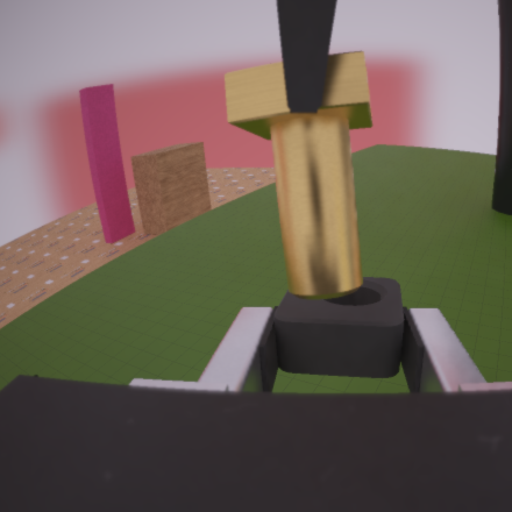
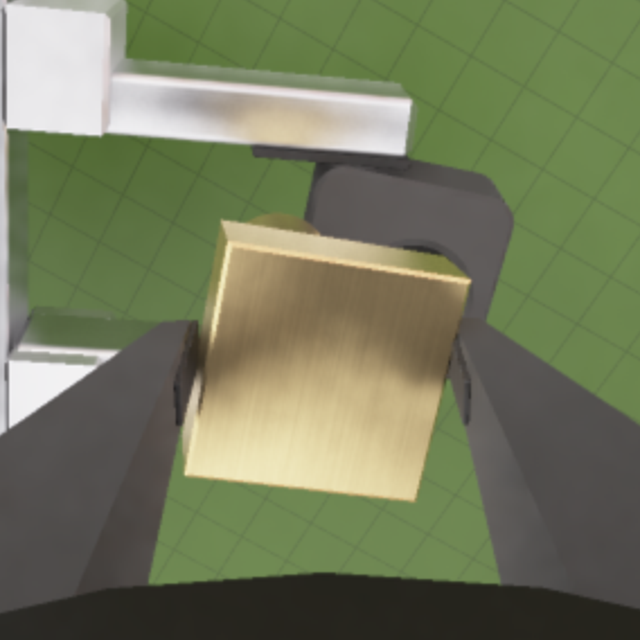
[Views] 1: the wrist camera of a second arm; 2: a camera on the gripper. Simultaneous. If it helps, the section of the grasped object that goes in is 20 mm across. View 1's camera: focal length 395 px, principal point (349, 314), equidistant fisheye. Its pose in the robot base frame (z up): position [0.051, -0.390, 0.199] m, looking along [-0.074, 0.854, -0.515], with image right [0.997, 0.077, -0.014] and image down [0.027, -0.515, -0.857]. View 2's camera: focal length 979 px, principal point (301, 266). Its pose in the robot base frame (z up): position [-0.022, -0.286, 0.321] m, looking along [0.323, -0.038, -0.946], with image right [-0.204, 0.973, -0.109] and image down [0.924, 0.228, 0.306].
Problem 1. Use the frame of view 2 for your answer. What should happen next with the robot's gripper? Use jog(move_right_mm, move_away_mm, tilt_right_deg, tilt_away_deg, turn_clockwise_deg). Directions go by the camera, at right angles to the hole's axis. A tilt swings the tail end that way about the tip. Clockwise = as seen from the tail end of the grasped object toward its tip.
jog(25.7, 13.1, -10, 4, 0)
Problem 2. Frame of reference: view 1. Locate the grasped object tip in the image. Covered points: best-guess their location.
(326, 291)
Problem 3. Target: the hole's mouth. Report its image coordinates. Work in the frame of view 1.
(352, 291)
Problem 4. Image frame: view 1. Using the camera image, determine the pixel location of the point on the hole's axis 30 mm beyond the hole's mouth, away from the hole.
(353, 204)
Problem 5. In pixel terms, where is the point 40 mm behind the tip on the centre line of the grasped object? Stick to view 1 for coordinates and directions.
(310, 140)
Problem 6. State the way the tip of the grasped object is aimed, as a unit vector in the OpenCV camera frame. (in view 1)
[0.09, 0.95, 0.29]
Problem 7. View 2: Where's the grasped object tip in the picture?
(274, 264)
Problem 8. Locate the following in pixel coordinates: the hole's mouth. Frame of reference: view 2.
(412, 296)
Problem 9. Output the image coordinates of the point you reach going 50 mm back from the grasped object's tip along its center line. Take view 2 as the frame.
(318, 360)
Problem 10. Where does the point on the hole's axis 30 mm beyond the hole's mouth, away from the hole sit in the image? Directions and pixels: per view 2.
(428, 362)
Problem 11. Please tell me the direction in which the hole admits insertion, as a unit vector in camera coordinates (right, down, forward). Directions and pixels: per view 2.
[0.02, -0.35, 0.94]
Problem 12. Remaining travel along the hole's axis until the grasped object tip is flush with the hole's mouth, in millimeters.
11.3 mm
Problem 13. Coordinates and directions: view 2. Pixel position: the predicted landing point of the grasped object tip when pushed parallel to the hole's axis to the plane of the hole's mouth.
(277, 244)
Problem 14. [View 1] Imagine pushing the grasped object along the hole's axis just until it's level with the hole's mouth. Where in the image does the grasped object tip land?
(326, 328)
